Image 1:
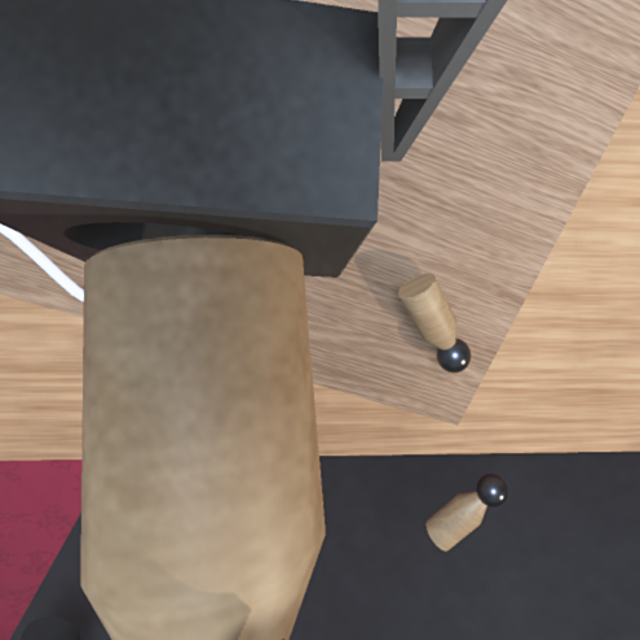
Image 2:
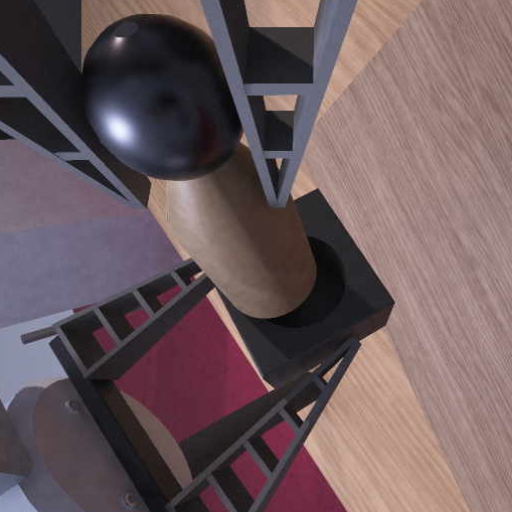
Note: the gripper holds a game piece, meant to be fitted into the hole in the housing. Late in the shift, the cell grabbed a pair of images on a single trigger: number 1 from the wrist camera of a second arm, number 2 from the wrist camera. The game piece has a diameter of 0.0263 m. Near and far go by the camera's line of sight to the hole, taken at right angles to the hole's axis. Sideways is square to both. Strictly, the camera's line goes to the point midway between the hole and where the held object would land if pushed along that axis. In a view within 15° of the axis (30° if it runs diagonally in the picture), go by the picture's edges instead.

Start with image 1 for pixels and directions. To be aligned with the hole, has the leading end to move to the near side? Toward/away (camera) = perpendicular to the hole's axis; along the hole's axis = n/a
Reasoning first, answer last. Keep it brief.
Image 1: leading end at (200, 261), hole at (182, 247)
Image 2: leading end at (271, 275), hole at (296, 279)
Let g be the gap along the axis, d the offset away from image 1's camera, and s the offset to the right in image 1
s ≈ 2.4 mm
In image 1 it looks 1.6 mm out along the axis: 0.98 g + 0.17 d = 1.6
In image 2 it looks -6.6 mm across the axis (right is positive): 1.0 d - 0.08 s = -6.6
Solving: g = 2.7 mm, d = -6.4 mm
So: No
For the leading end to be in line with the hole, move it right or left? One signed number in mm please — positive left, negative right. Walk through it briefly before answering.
Leading end at (200, 261), hole at (182, 247)
Gap along the axis ≈ 2.7 mm
Pushed straight in, it lands at (202, 241)
Its miss has a component of 18.8 px right
Scale that way ≈ 7.83 px/mm
Offset = 18.8 / 7.83 = 2.4 mm
So: 2.4
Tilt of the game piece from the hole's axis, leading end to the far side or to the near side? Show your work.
If it were straight, the game piece would be seen about 81° from end-on
It's seen about 77° from end-on
Its rear end leans 81 - 77 = 4° to the near side, so its leading end points to the far side
So: Far side
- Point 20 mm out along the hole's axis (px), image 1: (166, 395)
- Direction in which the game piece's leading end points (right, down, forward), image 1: [-0.12, -0.97, 0.22]
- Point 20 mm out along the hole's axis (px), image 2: (288, 249)
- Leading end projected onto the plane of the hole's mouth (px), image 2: (272, 279)
